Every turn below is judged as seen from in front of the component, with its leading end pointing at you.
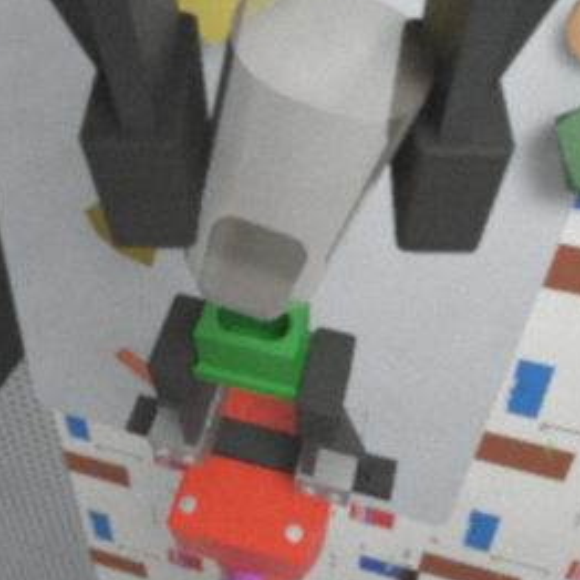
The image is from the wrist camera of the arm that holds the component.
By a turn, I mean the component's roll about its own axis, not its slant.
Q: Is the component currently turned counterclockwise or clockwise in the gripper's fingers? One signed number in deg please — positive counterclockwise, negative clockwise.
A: +15
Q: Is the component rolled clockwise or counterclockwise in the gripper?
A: Counterclockwise
